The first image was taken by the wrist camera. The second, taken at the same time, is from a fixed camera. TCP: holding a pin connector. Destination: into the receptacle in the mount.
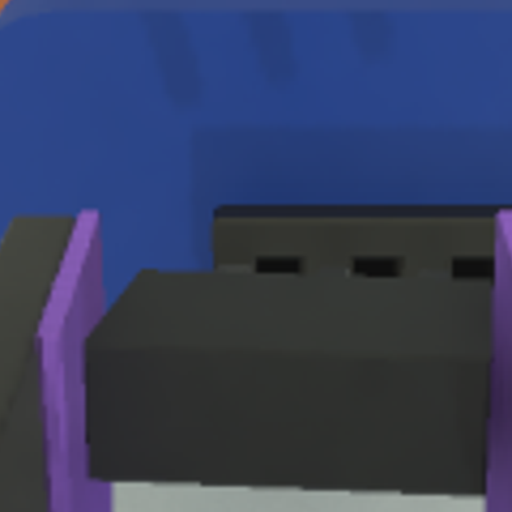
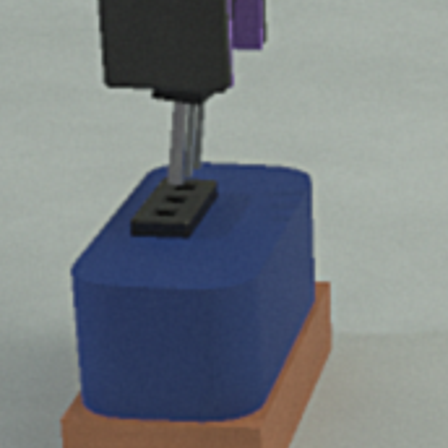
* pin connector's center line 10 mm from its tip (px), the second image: [188, 123]
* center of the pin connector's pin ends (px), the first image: [334, 281]
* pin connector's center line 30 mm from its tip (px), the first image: [293, 394]
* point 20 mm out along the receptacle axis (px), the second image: [168, 95]

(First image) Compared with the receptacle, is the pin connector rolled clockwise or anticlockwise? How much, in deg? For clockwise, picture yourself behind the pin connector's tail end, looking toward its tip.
0.0°

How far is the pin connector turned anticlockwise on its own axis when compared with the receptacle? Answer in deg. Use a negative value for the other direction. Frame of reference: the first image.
0.0
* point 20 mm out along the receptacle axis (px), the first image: [387, 377]
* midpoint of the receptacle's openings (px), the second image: [174, 198]

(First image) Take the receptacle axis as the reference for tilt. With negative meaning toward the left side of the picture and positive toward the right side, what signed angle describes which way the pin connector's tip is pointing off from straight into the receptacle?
+5.5°

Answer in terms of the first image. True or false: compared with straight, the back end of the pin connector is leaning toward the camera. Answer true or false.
true

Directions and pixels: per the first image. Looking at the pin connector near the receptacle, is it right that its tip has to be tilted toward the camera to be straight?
Yes

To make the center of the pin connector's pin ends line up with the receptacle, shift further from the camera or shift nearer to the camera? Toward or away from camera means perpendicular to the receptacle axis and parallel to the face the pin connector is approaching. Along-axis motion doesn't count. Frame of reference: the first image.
further

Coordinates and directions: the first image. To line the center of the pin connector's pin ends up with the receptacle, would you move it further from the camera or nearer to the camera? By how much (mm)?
further, 1.6 mm
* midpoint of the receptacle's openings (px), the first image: [376, 281]
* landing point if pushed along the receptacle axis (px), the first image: [333, 266]
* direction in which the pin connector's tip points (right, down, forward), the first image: [0.11, -0.29, 0.95]
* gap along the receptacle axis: 3.7 mm
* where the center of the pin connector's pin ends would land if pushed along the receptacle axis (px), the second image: [185, 193]
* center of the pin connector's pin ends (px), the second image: [184, 175]
